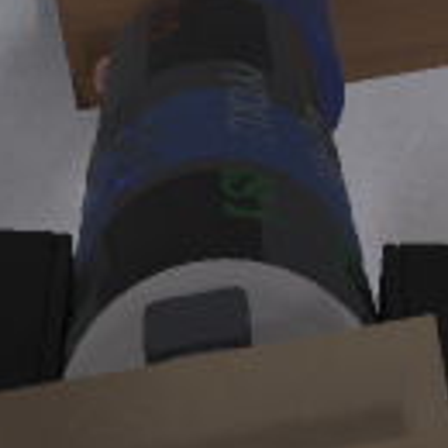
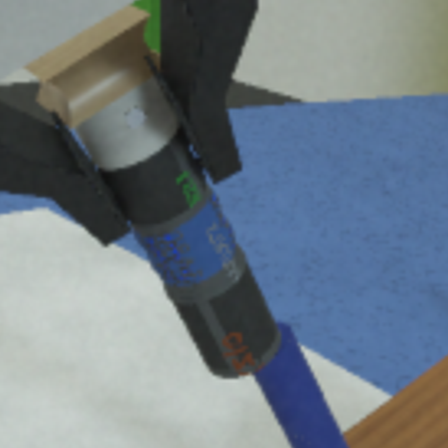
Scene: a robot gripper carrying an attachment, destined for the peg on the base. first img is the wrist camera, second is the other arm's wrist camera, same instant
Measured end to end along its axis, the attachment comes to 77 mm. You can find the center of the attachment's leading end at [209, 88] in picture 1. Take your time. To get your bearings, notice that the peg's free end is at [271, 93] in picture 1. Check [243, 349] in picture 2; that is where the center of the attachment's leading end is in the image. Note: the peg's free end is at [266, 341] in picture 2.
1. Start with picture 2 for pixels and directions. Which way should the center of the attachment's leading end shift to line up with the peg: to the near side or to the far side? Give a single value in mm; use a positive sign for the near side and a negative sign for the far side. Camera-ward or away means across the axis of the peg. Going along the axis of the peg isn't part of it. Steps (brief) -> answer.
Picture 2: leading end at [243, 349], peg at [266, 341]
Picture 1: leading end at [209, 88], peg at [271, 93]
Let g be the gap along the axis, d the offset away from picture 2's camera, and s the offset to the right in picture 2
s ≈ -5.1 mm
In picture 2 it looks 0.6 mm out along the axis: 0.8 g + 0.59 d + 0.01 s = 0.6
In picture 1 it looks -0.6 mm out along the axis: 0.28 g - 0.96 d + 0.06 s = -0.6
Solving: g = 0.5 mm, d = 0.4 mm
Answer: 0.4
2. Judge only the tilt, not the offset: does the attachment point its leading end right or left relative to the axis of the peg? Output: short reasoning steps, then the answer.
Leading end at [243, 349]
50 mm back along its center line: [144, 157]
If it were straight, that would be at [135, 158]
The difference has a component of 8.9 px right
At about 5.36 px/mm, that's 8.9 / 5.36 = 1.7 mm
Its rear end leans asin(1.7 / 50) = 2° that way, so its leading end points left
Answer: Left
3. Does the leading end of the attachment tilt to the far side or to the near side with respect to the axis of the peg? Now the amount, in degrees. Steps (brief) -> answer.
If it were straight, the attachment would be seen about 54° from end-on
It's seen about 52° from end-on
Its rear end leans 54 - 52 = 2° to the near side, so its leading end points to the far side
Answer: Far side, 2 degrees
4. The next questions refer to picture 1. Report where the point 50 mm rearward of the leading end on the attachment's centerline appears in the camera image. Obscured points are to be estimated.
[224, 389]
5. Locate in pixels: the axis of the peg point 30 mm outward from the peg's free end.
[279, 230]
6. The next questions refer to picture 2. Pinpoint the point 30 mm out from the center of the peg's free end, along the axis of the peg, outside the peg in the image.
[206, 230]
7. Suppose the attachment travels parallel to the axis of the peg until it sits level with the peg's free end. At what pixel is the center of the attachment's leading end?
[244, 351]
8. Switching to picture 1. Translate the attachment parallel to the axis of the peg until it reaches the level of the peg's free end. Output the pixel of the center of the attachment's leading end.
[209, 87]
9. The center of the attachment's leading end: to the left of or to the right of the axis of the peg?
Left
